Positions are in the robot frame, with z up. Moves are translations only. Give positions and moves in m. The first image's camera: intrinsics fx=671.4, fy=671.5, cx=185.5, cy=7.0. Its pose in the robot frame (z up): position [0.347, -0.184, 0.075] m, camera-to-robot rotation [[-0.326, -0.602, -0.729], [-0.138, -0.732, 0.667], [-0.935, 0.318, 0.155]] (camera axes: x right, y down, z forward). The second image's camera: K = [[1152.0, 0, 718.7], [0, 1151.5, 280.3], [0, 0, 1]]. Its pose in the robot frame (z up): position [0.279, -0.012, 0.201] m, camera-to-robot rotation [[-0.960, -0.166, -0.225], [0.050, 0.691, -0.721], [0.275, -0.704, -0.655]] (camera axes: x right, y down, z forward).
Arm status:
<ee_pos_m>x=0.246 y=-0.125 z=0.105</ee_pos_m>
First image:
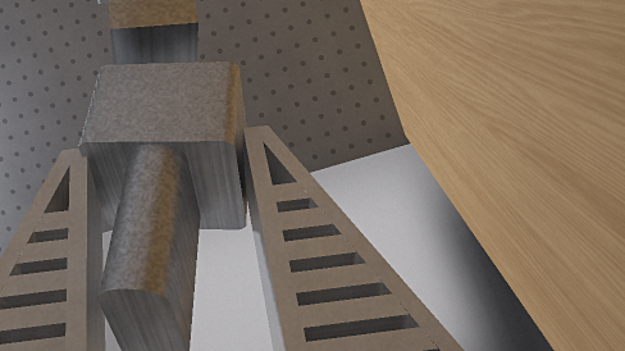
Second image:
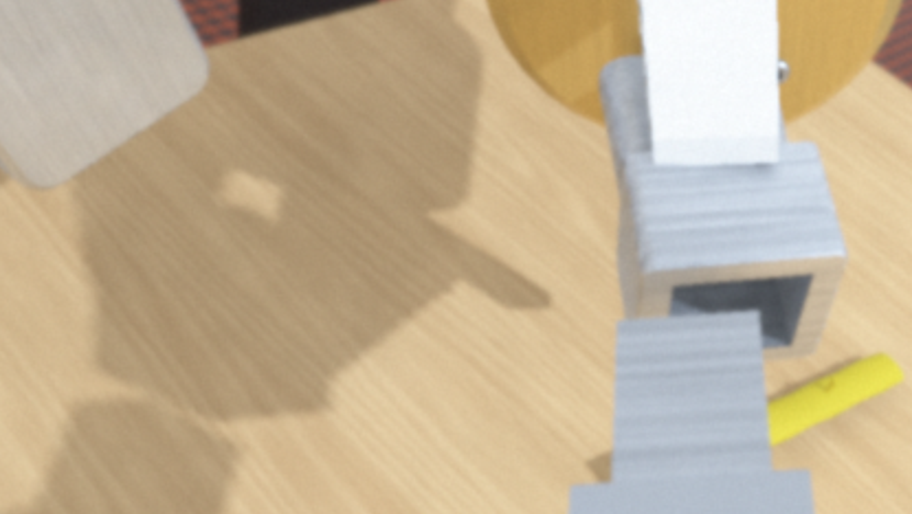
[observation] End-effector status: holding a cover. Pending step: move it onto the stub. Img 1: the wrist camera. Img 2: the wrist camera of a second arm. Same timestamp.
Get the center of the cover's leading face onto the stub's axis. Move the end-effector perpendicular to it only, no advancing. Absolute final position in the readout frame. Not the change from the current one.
x=0.252 y=-0.125 z=0.106
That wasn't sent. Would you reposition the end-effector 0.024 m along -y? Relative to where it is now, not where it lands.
x=0.000 y=-0.024 z=0.000
